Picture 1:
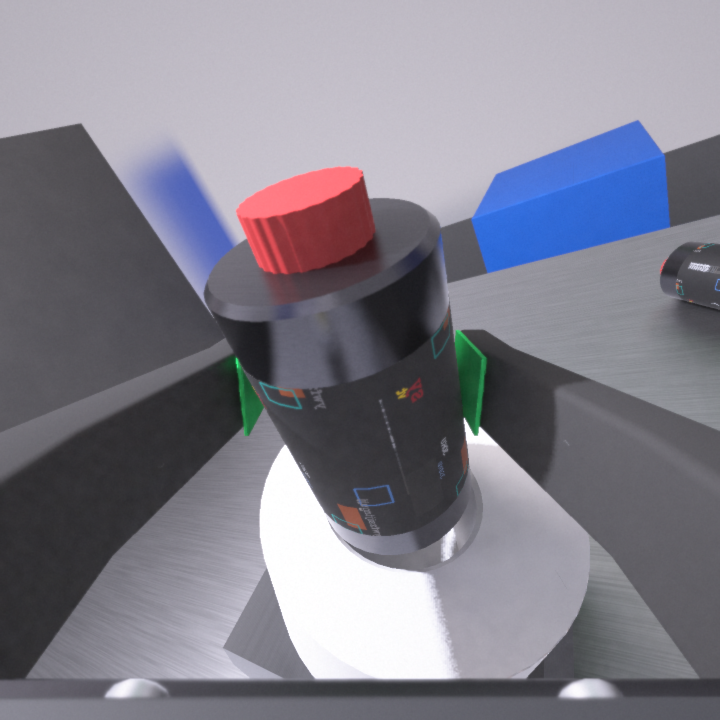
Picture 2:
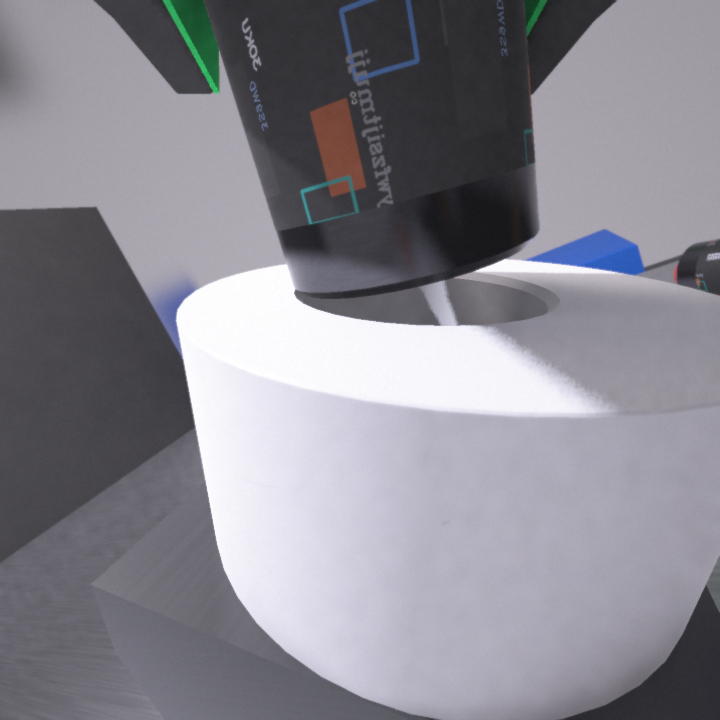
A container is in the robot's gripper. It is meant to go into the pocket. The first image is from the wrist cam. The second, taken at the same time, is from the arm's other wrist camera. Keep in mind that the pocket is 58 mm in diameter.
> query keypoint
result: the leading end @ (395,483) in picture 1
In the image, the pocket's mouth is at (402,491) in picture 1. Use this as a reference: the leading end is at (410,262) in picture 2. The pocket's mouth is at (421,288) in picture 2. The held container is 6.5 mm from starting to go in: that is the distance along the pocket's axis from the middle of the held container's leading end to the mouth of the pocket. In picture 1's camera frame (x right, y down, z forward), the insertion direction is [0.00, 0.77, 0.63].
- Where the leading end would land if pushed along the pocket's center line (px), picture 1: (394,492)

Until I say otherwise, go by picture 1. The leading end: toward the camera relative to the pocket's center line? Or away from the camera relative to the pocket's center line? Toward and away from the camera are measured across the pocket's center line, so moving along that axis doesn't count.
Toward

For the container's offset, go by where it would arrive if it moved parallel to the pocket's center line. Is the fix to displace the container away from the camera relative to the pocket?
Yes
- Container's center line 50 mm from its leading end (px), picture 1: (364,389)

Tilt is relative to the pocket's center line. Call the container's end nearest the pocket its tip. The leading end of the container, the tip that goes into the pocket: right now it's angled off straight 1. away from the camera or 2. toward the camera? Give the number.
1

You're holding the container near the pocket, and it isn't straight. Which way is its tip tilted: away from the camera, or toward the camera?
away
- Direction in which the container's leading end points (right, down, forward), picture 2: [0.24, 0.89, 0.38]

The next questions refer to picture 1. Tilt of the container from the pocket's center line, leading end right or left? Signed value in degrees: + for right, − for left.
14
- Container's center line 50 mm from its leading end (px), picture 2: (360,1)
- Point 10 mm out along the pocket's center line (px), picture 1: (403,476)
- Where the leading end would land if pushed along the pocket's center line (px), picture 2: (409,289)
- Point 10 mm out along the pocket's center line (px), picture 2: (423,246)
